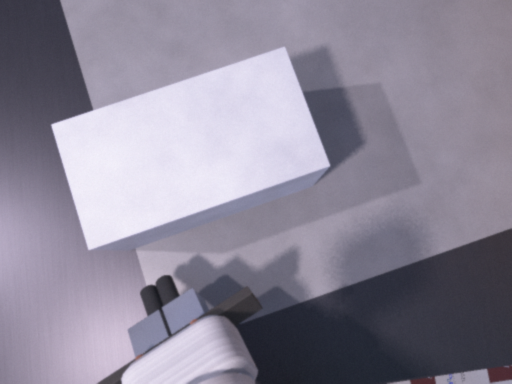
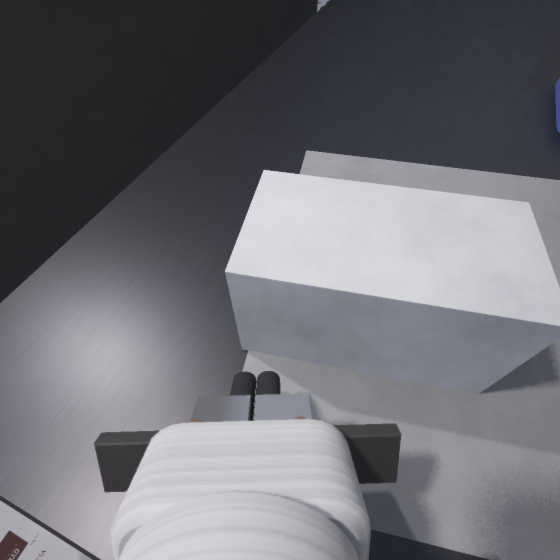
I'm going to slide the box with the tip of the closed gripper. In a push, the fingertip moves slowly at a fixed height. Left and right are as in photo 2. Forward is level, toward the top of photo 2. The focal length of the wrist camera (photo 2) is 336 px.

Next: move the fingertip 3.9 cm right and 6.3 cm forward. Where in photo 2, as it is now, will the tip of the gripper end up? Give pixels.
[327, 274]

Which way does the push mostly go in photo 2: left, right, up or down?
up

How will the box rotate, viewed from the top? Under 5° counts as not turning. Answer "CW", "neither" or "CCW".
CW

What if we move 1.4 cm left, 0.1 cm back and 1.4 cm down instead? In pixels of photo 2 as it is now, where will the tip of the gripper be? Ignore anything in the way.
[231, 390]

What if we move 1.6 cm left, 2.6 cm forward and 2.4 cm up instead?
[221, 308]

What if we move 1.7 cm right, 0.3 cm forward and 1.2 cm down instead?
[291, 381]

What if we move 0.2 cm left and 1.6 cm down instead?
[255, 390]

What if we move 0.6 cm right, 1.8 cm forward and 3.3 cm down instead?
[271, 370]

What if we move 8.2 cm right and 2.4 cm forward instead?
[415, 333]
